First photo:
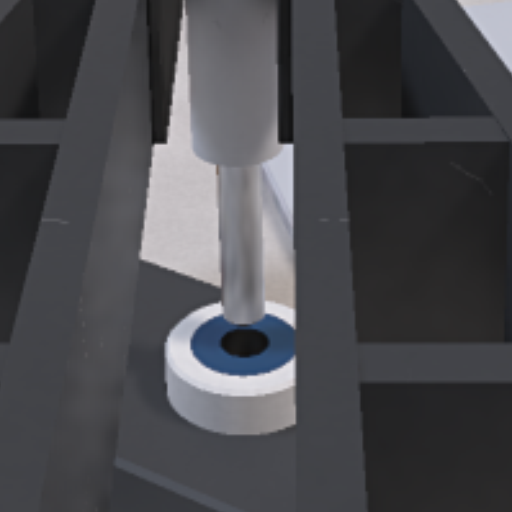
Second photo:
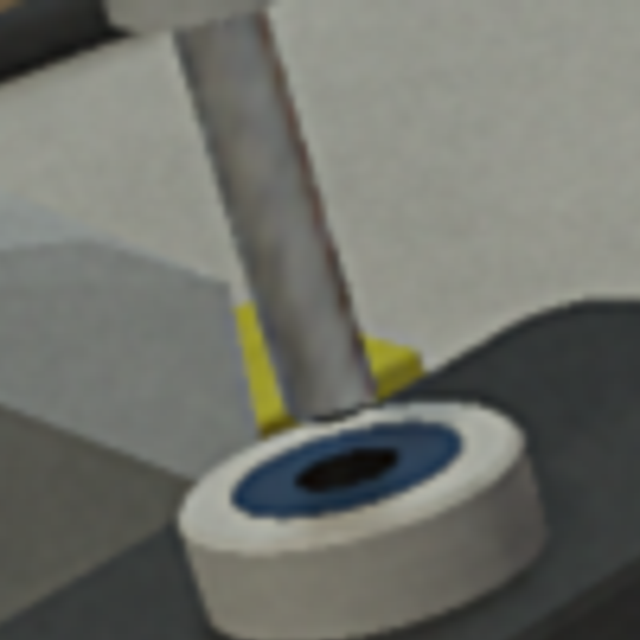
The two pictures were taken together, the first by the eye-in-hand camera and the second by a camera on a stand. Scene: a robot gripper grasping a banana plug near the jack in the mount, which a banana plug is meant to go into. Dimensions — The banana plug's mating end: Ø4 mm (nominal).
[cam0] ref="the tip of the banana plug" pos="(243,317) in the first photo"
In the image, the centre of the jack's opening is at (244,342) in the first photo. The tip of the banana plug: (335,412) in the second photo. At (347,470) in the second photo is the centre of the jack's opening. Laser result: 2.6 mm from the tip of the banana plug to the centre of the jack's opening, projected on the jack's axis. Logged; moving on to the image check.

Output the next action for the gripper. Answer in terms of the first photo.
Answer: It's lined up and straight, so guide it straight in.
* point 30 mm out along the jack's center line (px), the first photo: (236,50)
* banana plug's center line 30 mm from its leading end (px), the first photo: (233,21)
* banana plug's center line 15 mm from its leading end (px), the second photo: (232,67)
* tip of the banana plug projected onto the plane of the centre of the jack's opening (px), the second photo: (352,469)
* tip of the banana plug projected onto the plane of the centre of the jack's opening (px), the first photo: (244,341)
